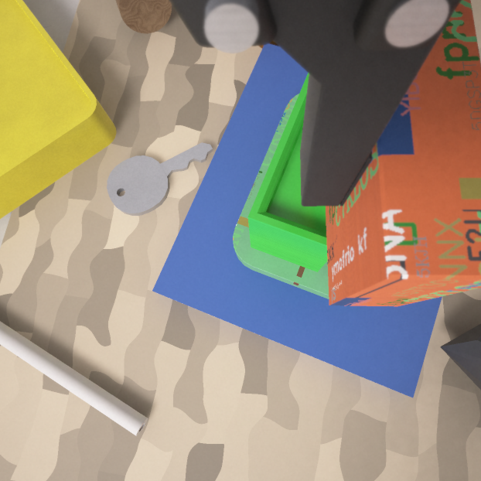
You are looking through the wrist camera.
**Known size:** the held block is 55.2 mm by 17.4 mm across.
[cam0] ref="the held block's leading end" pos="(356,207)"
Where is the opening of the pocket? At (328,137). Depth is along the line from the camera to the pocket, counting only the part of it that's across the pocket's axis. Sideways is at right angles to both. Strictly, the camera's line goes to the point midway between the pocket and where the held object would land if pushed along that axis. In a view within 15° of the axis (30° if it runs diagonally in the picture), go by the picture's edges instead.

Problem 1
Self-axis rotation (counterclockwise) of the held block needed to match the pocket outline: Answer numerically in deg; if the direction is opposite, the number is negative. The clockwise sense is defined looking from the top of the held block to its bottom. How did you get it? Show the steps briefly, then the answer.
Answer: Across its bottom, its midline runs from (326,207) to (386,207)
Matched to the pocket, that would run from (328,197) to (385,216)
So it's rolled about 21° counterclockwise
Answer: -21

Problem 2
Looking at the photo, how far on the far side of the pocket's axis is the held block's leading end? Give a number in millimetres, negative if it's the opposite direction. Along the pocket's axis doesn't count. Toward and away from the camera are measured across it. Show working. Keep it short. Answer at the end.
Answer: Bottom at (356,207), pocket at (328,137)
Gap along the axis ≈ 2.7 mm
Pushed straight in, it lands at (353,210)
Its miss has a component of 57.9 px toward the camera
Scale that way ≈ 3.12 px/mm
Offset = 57.9 / 3.12 = 18.6 mm
Answer: -18.6

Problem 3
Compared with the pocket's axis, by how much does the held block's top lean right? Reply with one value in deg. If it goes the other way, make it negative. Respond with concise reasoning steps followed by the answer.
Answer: Bottom at (356,207)
30 mm back along its center line: (402,145)
If it were straight, that would be at (402,145)
The difference has a component of 0.0 px left
At about 5.44 px/mm, that's 0.0 / 5.44 = 0.0 mm
Its top leans asin(0.0 / 30) = 0° that way
Answer: 0

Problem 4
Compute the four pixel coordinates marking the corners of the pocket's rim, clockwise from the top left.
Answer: (329,54), (387,70), (328,231), (266,209)

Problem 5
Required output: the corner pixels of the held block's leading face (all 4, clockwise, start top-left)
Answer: (323,122), (379,120), (394,304), (330,303)

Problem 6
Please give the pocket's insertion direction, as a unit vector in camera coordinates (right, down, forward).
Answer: [0.06, 0.21, 0.98]

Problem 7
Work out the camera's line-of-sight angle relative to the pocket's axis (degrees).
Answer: 35 deg
